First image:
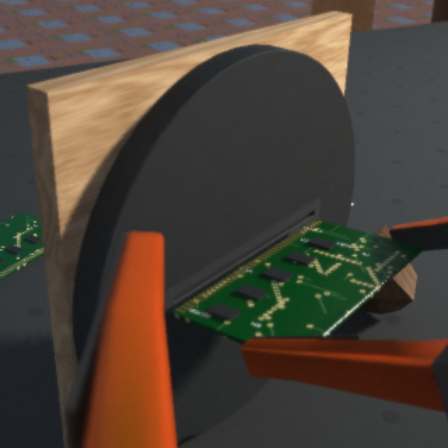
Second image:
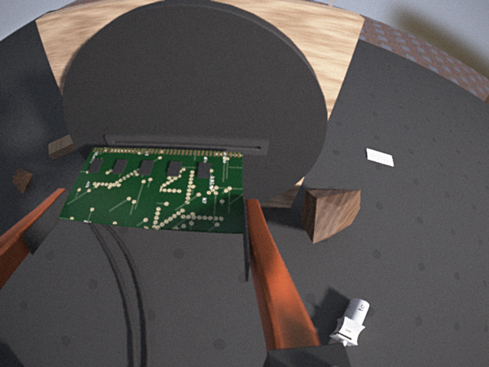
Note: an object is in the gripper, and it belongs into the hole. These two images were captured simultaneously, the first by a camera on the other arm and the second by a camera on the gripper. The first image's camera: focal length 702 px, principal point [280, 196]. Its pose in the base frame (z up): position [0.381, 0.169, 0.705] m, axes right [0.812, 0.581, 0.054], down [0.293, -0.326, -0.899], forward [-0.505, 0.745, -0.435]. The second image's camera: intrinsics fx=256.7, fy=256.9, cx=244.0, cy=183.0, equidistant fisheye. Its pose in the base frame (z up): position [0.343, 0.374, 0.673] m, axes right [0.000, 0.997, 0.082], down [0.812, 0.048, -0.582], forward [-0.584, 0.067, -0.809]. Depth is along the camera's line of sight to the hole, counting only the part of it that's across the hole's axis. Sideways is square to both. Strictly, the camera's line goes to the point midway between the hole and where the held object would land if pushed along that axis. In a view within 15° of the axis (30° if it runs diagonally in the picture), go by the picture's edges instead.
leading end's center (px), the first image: [252, 261]
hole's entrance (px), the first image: [252, 251]
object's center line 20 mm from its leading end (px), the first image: [299, 276]
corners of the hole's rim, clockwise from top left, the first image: [177, 295], [312, 212], [311, 216], [177, 300]
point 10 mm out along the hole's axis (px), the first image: [274, 260]
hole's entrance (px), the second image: [183, 144]
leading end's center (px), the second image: [162, 149]
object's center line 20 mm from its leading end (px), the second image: [153, 178]
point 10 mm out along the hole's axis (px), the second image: [179, 158]
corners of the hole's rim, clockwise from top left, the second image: [115, 141], [257, 146], [257, 149], [116, 143]
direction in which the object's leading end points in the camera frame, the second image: [-0.01, -0.75, 0.66]
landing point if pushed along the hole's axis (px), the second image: [165, 140]
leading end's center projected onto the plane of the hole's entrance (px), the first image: [236, 254]
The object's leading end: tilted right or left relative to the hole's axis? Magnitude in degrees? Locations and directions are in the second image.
1° right
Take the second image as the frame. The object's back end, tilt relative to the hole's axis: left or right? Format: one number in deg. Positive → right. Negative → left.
-1
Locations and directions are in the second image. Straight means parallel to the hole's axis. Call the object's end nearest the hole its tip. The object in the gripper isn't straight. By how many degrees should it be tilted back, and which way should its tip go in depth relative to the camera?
6°, tip toward the camera
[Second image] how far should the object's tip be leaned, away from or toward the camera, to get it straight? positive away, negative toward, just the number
-6°
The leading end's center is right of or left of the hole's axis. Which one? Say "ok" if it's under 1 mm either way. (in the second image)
left
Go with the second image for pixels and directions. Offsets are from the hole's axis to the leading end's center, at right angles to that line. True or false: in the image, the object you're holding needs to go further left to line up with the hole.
False
